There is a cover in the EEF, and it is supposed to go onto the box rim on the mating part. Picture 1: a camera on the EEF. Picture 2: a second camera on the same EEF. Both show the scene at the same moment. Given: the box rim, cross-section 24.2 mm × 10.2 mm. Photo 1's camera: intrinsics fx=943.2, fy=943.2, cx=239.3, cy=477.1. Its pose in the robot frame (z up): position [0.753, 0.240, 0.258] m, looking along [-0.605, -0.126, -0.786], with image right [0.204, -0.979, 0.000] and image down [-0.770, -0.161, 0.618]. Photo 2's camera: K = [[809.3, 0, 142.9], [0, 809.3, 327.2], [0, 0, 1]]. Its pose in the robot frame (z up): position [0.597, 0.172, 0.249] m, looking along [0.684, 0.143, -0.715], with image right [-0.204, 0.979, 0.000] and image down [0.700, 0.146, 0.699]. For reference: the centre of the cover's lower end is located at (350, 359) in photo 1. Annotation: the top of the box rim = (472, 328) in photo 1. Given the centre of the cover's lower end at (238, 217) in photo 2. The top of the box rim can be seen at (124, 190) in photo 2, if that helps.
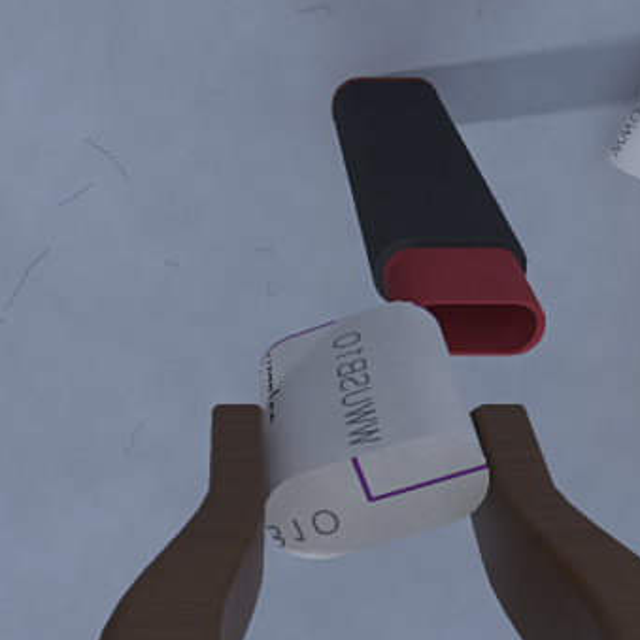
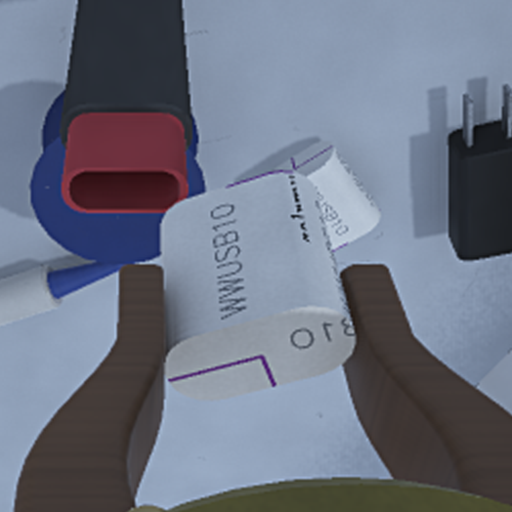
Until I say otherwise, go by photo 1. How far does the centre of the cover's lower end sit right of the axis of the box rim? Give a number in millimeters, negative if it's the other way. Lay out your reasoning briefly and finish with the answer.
Leading end at (350, 359), box rim at (472, 328)
Gap along the axis ≈ 9.1 mm
Pushed straight on, it lands at (345, 331)
Its miss has a component of 122.8 px left
Scale that way ≈ 6.19 px/mm
Offset = 122.8 / 6.19 = 19.8 mm
So: -19.8

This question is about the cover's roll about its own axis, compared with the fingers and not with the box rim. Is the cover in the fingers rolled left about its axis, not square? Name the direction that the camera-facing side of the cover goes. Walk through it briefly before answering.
Across its leading end, its midline runs from (263, 388) to (440, 329)
Square in the fingers, that would run from (257, 359) to (442, 359)
So it's rolled about 22° left
So: Yes

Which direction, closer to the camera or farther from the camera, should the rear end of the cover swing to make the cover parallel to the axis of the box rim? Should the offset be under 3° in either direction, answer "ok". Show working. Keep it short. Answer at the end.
If it were straight, the cover would be seen about 32° from end-on
It's seen about 32° from end-on
Its rear end leans 32 - 32 = 0°
So: ok

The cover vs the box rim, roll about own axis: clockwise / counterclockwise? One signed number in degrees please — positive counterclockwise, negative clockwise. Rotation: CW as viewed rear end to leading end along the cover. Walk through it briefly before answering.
Across its leading end, its midline runs from (263, 388) to (440, 329)
Matched to the box rim, that would run from (257, 359) to (442, 359)
So it's rolled about 22° counterclockwise
So: 22

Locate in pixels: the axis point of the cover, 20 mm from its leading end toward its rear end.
(363, 433)

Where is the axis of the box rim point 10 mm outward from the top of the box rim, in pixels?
(484, 360)

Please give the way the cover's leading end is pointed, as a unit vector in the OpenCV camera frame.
[0.00, -0.62, 0.79]

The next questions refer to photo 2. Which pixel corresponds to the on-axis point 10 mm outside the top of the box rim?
(123, 222)

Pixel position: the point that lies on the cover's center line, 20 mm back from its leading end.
(249, 290)

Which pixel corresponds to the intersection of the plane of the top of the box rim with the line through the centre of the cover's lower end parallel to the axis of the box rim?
(234, 188)

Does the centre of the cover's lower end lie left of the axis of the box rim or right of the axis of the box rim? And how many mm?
20.9 mm right
